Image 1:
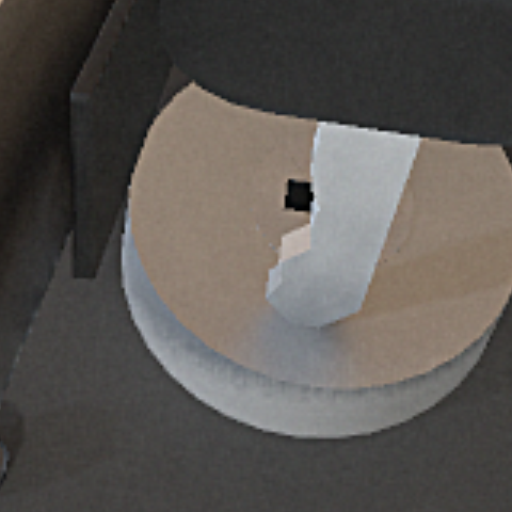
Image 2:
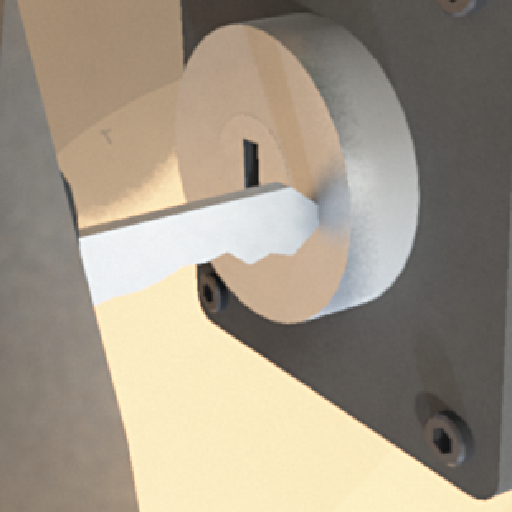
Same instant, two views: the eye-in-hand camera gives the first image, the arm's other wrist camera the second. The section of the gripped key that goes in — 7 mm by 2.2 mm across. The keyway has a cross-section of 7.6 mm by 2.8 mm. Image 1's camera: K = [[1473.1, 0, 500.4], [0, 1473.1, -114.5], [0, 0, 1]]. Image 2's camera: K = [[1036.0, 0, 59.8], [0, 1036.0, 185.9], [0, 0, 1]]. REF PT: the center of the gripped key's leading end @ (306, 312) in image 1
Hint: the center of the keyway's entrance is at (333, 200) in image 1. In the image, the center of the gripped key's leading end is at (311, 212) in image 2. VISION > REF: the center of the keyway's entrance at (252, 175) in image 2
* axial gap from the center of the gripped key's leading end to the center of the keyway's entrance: 0 mm
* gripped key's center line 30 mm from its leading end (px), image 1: (387, 55)
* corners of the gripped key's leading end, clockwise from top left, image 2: (304, 199), (318, 205), (318, 226), (304, 219)
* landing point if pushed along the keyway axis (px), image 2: (312, 212)
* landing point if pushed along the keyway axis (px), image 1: (306, 313)

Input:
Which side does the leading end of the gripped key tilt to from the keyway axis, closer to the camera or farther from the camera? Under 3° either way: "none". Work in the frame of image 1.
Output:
none

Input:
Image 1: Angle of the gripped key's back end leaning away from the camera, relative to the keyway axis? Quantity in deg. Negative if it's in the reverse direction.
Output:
1

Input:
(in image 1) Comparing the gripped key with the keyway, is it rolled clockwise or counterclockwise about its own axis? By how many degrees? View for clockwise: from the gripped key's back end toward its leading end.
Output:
0°
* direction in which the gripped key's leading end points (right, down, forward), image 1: [-0.25, 0.71, 0.66]
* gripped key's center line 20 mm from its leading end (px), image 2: (124, 260)
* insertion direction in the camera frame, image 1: [-0.24, 0.70, 0.67]

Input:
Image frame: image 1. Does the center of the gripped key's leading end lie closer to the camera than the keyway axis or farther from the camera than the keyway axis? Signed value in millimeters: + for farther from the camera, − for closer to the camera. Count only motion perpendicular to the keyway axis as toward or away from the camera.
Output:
-10

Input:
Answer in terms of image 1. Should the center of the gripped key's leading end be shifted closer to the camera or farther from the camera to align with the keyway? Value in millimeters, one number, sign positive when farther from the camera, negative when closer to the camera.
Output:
10
